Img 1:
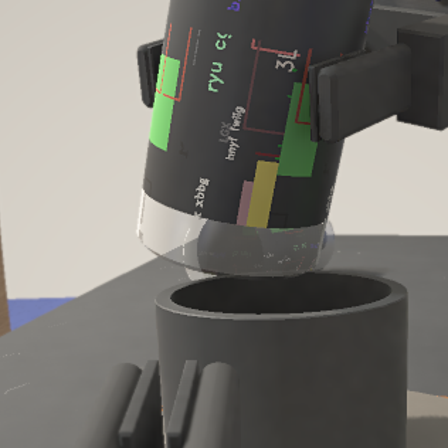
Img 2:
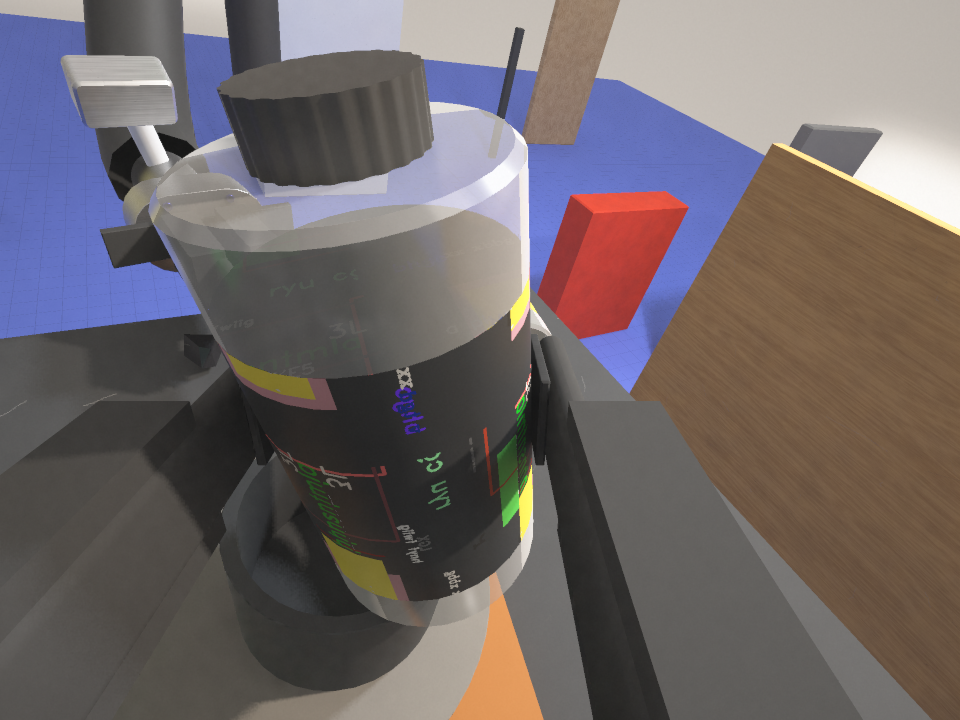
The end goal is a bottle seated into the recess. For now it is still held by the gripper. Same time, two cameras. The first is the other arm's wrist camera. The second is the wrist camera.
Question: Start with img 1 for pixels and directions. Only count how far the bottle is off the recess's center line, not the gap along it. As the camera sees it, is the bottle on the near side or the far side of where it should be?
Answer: the far side
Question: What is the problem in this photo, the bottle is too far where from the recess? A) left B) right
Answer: A
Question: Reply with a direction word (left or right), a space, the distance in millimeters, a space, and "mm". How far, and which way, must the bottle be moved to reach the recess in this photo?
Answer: right 17.1 mm
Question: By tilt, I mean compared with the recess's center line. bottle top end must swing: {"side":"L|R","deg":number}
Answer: {"side":"L","deg":12}
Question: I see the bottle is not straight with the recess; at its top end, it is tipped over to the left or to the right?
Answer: It is tipped to the right.
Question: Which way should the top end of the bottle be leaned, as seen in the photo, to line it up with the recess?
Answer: Left
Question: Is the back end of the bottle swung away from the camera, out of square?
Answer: No
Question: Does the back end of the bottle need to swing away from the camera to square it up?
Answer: Yes
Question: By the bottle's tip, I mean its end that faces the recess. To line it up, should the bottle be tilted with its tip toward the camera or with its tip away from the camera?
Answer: Tilt it 11° with its tip toward the camera.
